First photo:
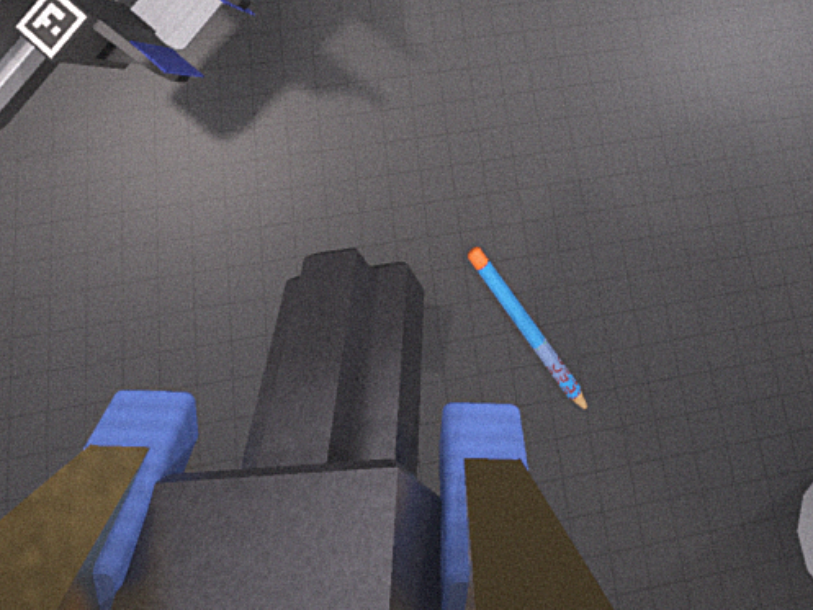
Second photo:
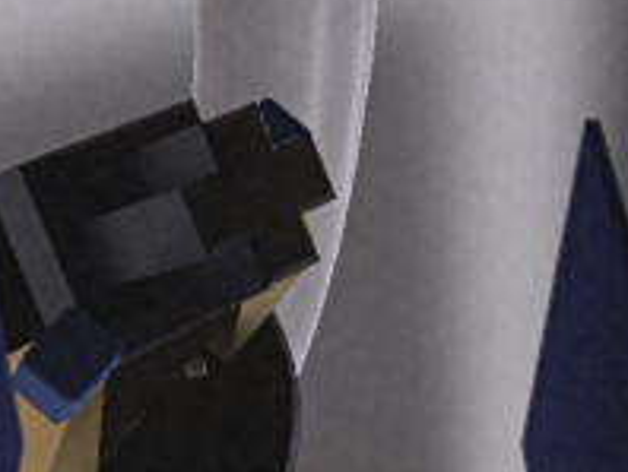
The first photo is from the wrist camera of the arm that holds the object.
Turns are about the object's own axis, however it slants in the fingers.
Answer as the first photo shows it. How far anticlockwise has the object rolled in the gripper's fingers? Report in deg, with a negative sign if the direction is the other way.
20
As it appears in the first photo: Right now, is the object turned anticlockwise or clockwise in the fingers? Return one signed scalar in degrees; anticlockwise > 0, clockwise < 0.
20
